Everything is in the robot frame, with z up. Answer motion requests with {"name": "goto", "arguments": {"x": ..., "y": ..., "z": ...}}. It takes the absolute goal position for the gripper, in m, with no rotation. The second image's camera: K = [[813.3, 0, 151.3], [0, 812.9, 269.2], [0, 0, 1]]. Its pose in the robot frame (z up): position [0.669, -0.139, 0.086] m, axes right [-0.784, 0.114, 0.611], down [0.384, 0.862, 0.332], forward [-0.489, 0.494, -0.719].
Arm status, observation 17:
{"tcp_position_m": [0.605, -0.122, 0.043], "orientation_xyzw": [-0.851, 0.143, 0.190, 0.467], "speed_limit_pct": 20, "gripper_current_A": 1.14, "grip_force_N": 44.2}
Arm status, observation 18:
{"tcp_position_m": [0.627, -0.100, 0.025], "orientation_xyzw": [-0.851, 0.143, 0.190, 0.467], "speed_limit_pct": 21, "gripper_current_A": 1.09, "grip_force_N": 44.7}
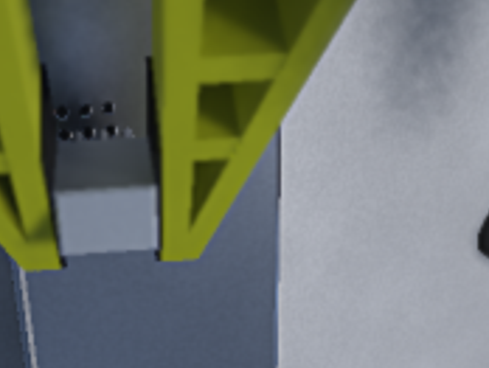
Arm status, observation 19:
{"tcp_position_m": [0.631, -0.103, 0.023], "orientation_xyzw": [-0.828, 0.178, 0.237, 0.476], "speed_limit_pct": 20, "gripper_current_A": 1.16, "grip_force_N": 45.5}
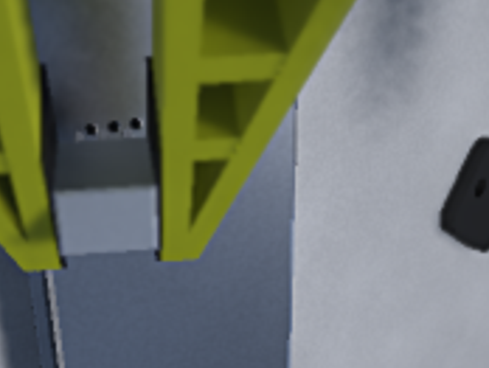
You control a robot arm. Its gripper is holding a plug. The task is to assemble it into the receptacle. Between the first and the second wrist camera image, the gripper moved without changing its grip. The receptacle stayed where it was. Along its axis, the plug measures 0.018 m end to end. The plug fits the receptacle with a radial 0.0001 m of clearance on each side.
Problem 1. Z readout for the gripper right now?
0.023
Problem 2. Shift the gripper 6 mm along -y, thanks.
{"name": "goto", "arguments": {"x": 0.631, "y": -0.109, "z": 0.023}}
